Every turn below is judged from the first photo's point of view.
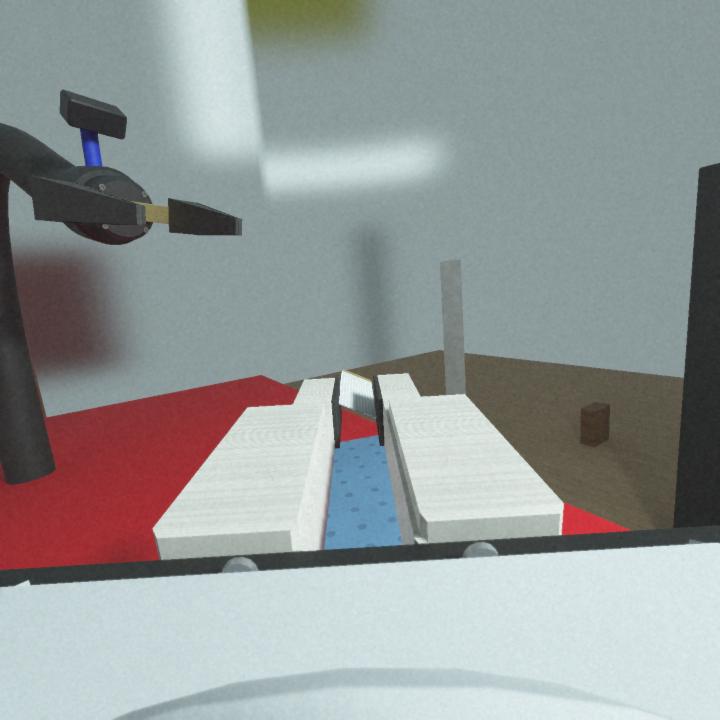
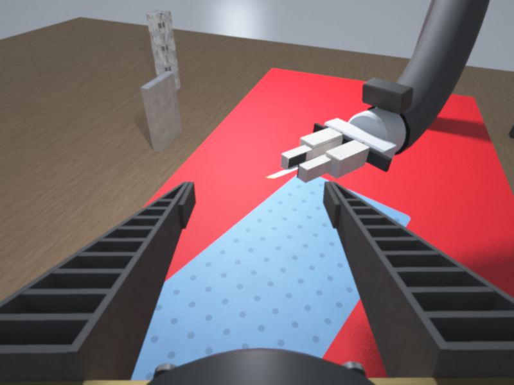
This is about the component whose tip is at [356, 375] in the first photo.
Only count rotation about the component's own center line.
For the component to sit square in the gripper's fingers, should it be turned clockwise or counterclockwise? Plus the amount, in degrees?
26° counterclockwise
